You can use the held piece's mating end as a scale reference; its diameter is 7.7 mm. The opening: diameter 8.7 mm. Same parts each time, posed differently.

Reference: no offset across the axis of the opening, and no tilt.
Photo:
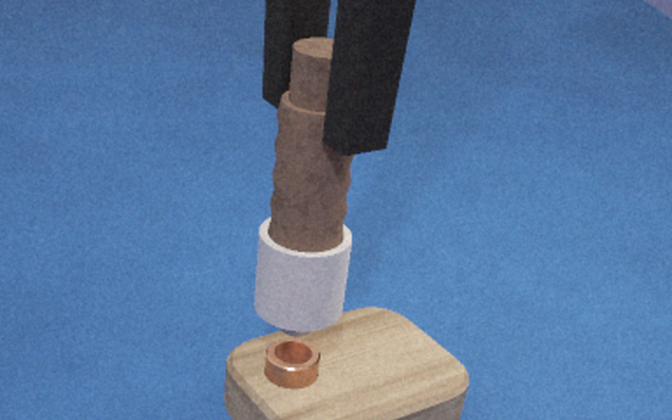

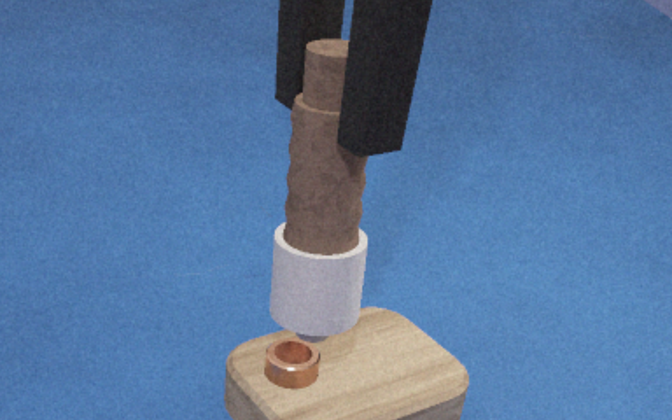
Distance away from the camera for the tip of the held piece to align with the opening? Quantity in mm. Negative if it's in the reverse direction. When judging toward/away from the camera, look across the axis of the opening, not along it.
2

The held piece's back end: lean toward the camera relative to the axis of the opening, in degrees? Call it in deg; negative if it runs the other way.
-2.0
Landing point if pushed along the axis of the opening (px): (309, 359)
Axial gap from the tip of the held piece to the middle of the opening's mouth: 7 mm

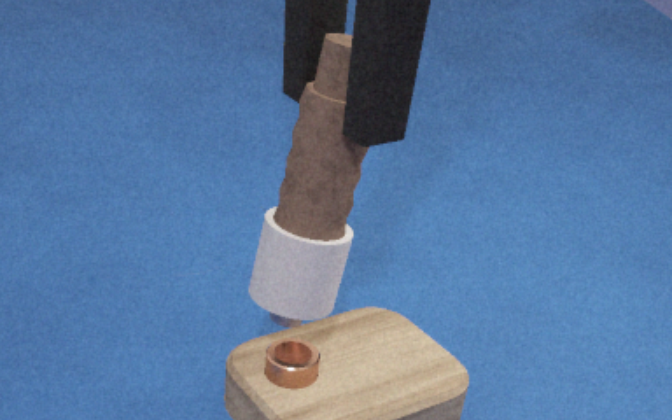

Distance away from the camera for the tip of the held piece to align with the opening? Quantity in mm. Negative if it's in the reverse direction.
-4

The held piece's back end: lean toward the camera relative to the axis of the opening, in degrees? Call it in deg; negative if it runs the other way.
-5.4
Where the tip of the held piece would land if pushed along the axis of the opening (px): (283, 341)
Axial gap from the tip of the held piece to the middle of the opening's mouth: 6 mm

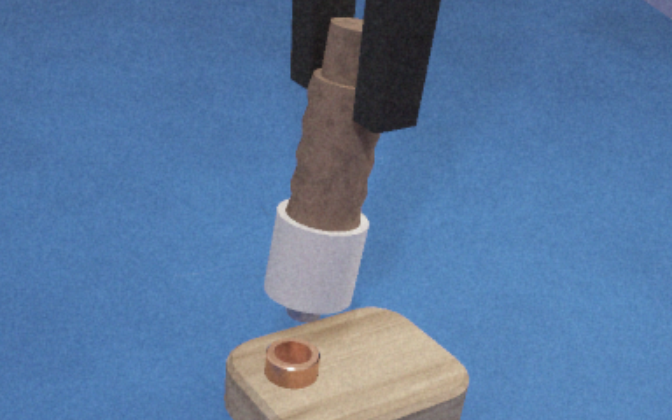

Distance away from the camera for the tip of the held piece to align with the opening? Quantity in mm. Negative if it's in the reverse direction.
-1

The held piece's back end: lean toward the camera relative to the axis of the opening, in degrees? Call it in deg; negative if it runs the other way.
-5.2
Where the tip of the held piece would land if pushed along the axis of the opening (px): (298, 351)
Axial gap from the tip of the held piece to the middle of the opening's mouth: 10 mm

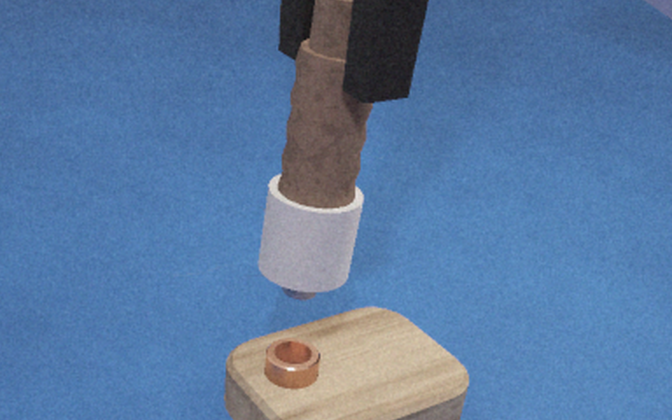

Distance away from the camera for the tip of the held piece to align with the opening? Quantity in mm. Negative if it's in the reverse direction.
0

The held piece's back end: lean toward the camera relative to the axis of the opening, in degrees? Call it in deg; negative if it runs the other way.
-1.5
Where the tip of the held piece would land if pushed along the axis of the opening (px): (292, 352)
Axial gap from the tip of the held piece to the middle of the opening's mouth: 17 mm
